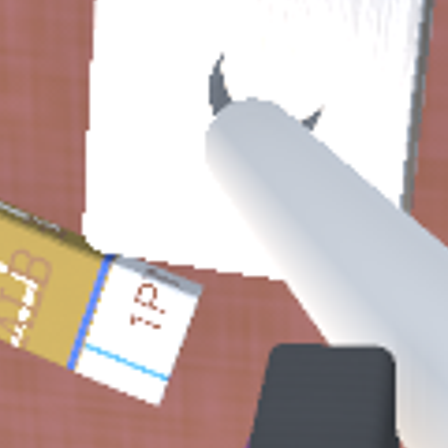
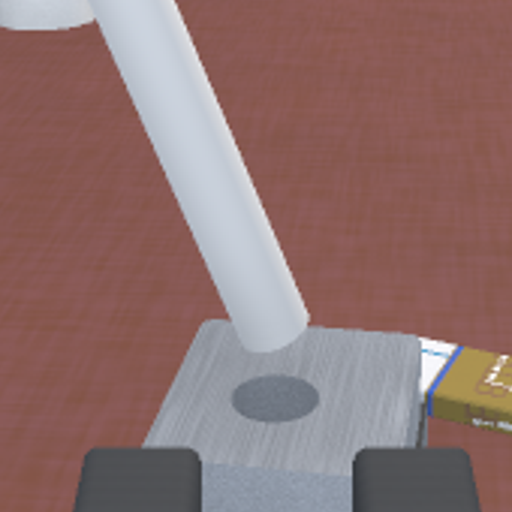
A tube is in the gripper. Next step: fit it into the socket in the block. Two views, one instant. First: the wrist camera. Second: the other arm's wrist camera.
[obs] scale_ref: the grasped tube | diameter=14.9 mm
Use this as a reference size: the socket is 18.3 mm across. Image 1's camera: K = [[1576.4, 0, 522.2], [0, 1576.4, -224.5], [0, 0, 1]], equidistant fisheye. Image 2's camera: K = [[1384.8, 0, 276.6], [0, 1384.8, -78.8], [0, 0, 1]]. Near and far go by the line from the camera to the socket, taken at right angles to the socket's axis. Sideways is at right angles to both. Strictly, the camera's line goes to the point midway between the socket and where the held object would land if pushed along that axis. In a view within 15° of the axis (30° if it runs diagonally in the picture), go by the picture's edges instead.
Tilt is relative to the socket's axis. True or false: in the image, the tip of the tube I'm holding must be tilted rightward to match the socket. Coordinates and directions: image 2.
False

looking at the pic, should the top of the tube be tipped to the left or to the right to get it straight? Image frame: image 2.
right

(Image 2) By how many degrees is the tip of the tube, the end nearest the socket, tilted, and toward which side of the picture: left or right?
20° to the right

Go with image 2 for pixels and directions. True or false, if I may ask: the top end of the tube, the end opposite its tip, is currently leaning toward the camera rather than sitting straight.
True

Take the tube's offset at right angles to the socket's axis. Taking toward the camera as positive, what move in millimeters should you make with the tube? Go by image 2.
4 mm

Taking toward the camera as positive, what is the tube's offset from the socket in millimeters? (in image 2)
-4 mm

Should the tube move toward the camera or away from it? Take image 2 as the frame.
toward
